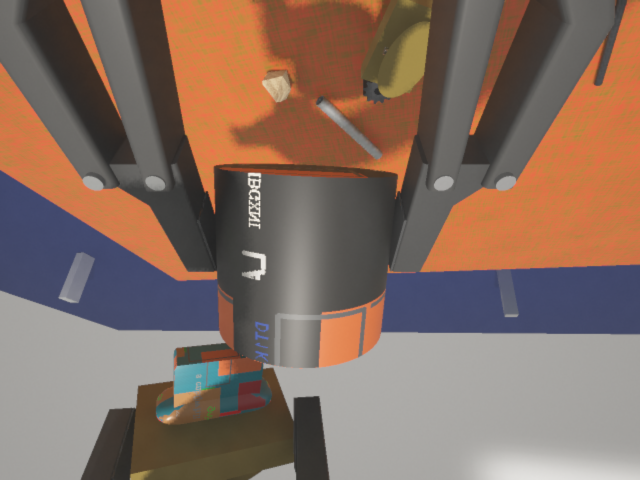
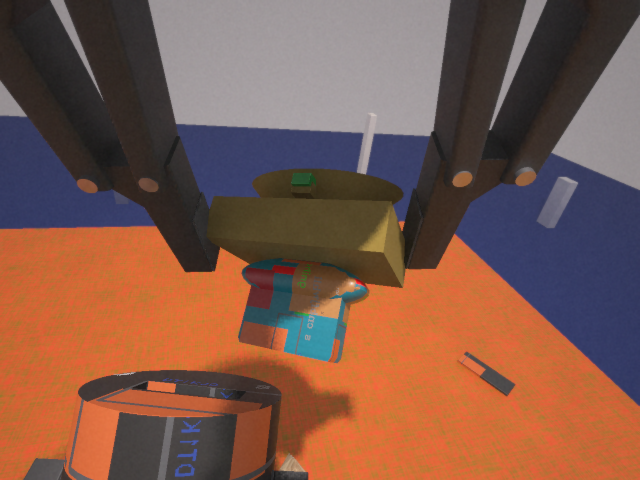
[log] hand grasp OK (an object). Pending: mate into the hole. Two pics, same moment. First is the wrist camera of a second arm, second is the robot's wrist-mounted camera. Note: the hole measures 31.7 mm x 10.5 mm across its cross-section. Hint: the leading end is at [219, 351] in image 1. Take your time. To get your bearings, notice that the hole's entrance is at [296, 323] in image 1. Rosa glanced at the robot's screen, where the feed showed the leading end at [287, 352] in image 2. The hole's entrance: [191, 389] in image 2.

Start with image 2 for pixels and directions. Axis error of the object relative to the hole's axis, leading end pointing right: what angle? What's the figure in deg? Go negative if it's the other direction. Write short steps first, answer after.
Leading end at [287, 352]
50 mm back along its center line: [319, 206]
If it were straight, that would be at [303, 198]
The difference has a component of 18.6 px right
At about 2.9 px/mm, that's 18.6 / 2.9 = 6.4 mm
Its tail end leans asin(6.4 / 50) = 7° that way, so its leading end points left
Answer: -7

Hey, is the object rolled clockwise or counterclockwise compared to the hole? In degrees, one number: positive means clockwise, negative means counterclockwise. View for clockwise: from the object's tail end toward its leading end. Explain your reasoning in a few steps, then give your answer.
Across its leading end, its midline runs from [247, 343] to [332, 362]
Matched to the hole, that would run from [241, 342] to [335, 362]
So it's rolled about 20° clockwise
Answer: 20

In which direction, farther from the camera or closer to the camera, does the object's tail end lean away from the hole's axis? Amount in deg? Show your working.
Leading end at [287, 352]
50 mm back along its center line: [319, 206]
If it were straight, that would be at [303, 198]
The difference has a component of 4.0 px farther from the camera
At about 0.97 px/mm, that's 4.0 / 0.97 = 4.1 mm
Its tail end leans asin(4.1 / 50) = 5° that way, so its leading end points closer to the camera
Answer: 5° farther

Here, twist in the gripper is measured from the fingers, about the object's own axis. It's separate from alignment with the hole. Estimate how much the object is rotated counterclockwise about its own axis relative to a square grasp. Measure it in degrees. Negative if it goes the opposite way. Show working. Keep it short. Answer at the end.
Across its leading end, its midline runs from [247, 343] to [332, 362]
Square in the fingers, that would run from [241, 342] to [335, 362]
So it's rolled about 20° clockwise
Answer: -20
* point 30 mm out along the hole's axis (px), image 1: [293, 394]
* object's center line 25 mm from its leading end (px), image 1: [216, 402]
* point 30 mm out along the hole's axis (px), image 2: [205, 290]
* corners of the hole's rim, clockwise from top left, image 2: [130, 388], [148, 381], [246, 391], [238, 399]
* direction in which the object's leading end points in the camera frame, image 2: [-0.20, 0.94, -0.27]
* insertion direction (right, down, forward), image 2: [-0.09, 0.98, -0.17]
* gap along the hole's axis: 13.4 mm
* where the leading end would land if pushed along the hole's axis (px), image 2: [283, 398]
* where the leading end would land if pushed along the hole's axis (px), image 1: [218, 319]

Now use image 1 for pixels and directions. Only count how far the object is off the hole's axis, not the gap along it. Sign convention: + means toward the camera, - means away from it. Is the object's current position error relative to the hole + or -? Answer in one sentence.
The error is -.

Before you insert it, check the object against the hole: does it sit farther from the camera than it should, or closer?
Farther
